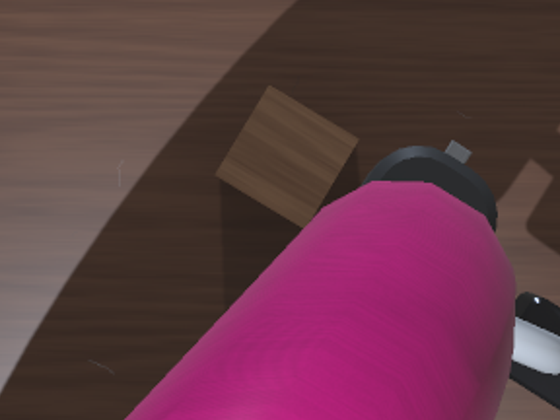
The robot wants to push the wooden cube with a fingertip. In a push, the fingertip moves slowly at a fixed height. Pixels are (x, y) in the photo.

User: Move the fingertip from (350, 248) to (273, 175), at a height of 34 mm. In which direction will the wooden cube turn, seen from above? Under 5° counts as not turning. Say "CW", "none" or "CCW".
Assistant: CW
